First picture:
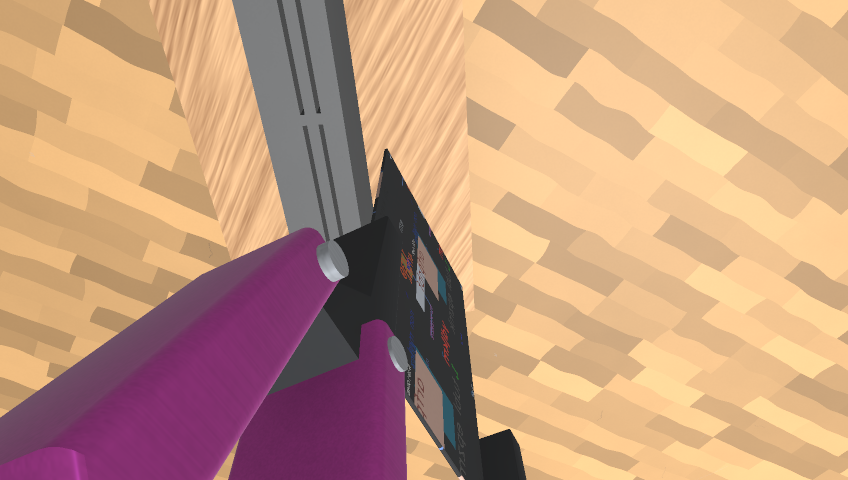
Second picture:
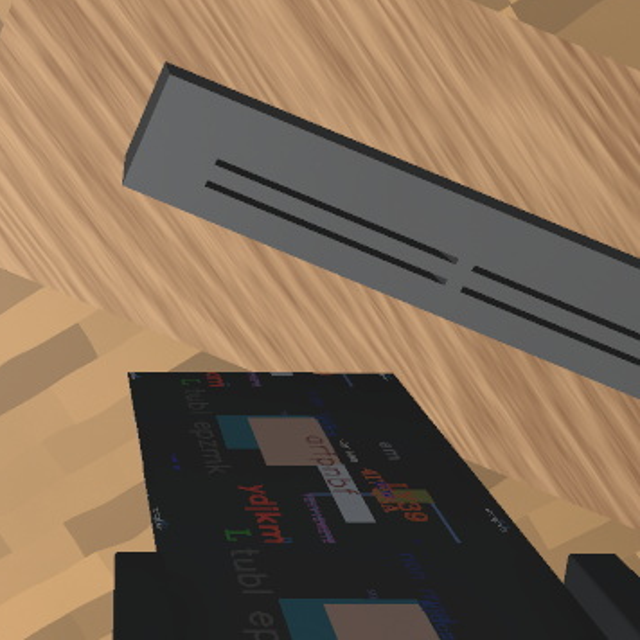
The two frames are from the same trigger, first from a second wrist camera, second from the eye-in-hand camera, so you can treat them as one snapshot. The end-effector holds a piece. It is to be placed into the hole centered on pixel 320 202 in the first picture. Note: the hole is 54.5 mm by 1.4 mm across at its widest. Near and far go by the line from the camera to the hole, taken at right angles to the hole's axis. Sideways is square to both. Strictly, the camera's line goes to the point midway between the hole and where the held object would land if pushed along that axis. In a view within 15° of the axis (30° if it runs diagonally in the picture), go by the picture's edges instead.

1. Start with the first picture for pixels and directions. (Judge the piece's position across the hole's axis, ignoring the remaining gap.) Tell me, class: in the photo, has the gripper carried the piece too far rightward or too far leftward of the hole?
It has carried it too far rightward.

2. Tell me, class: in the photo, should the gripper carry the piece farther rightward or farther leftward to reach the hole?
It should carry it farther leftward.

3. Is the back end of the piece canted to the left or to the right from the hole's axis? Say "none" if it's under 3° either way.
none

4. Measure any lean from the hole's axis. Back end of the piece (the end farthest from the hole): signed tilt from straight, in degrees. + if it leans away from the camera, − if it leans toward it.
-5°

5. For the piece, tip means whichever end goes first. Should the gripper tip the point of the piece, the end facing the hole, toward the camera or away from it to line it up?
Toward the camera

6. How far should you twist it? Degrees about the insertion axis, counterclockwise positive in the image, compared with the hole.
-22
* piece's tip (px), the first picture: (425, 222)
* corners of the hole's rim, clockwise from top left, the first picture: (303, 128), (307, 128), (335, 266), (331, 267)
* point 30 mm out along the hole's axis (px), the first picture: (305, 253)
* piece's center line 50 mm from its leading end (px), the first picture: (426, 313)
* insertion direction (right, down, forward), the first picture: [-0.01, -0.54, 0.84]
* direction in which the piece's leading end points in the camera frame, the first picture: [0.00, -0.47, 0.88]
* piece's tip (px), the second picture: (260, 373)
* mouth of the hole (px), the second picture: (336, 211)
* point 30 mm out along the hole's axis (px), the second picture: (371, 250)
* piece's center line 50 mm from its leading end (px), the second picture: (329, 516)
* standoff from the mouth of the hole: 12 mm
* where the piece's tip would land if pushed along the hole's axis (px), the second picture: (253, 351)
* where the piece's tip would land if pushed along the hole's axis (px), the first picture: (425, 202)

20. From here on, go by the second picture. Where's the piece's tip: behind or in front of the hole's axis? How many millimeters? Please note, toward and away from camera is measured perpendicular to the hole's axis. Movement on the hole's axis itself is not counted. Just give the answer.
behind, 20 mm
